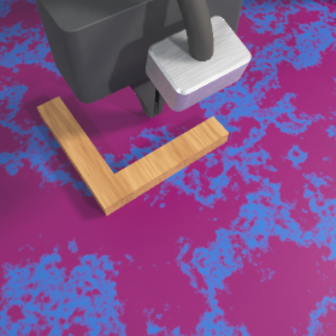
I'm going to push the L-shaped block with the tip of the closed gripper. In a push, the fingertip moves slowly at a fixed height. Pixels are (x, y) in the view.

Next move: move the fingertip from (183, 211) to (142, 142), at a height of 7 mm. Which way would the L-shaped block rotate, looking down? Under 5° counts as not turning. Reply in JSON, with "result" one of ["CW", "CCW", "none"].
{"result": "CCW"}
